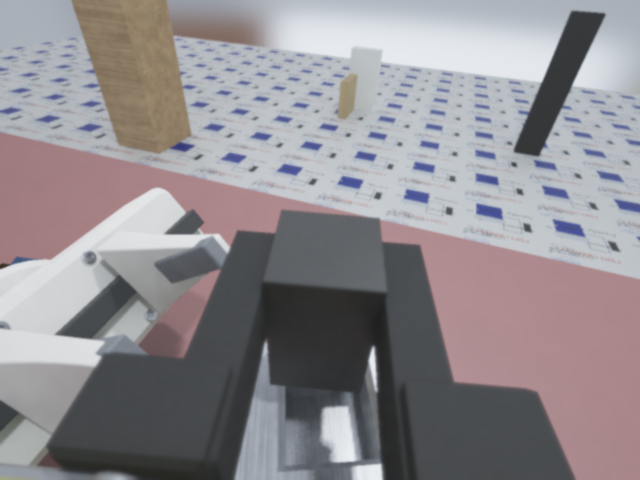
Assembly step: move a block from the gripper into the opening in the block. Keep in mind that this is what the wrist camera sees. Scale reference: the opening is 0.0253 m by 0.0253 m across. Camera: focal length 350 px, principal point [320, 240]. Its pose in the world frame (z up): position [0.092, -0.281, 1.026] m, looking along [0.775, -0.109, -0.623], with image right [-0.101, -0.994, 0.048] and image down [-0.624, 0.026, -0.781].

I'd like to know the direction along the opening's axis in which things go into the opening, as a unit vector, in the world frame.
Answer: [0.00, 0.00, -1.00]
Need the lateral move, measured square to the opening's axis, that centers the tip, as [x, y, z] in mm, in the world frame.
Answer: [-11.1, -2.7, 0.0]
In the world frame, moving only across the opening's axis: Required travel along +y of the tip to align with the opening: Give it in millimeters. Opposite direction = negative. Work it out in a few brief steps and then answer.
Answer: Move right ≈ 4.9 mm, along [-0.20, -0.98, 0.00]
Move to the far side ≈ -10.3 mm, along [0.98, -0.20, 0.00]
y: 4.9 × -0.98 + -10.3 × -0.2 = -2.7 mm
So: -2.7
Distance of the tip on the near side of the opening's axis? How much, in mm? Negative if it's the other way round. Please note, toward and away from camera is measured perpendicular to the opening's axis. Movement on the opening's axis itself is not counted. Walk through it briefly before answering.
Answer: Tip at [318, 349], opening at [329, 410]
Gap along the axis ≈ 13.6 mm
Pushed straight in, it lands at [316, 375]
Its miss has a component of 33.1 px to the far side
Scale that way ≈ 3.22 px/mm
Offset = 33.1 / 3.22 = 10.3 mm
So: -10.3
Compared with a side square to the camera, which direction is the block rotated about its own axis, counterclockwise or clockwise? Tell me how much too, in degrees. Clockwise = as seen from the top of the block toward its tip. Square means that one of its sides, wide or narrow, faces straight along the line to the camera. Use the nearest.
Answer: Counterclockwise, 1 deg
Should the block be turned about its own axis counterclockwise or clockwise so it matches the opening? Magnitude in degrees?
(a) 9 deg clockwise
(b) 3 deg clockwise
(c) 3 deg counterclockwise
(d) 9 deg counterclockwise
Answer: d
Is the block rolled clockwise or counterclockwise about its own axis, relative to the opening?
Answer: Clockwise
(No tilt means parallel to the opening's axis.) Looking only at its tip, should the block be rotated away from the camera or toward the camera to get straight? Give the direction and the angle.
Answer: Toward the camera, 2°
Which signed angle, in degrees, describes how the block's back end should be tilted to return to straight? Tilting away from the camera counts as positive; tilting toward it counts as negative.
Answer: +2°
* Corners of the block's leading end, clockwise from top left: [283, 312], [358, 319], [360, 393], [269, 385]
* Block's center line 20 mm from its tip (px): [322, 304]
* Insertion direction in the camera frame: [-0.05, 0.78, 0.62]
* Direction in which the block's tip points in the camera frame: [-0.05, 0.76, 0.65]
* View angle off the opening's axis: 26 deg
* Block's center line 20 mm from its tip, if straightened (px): [321, 302]
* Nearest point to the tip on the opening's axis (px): [332, 385]
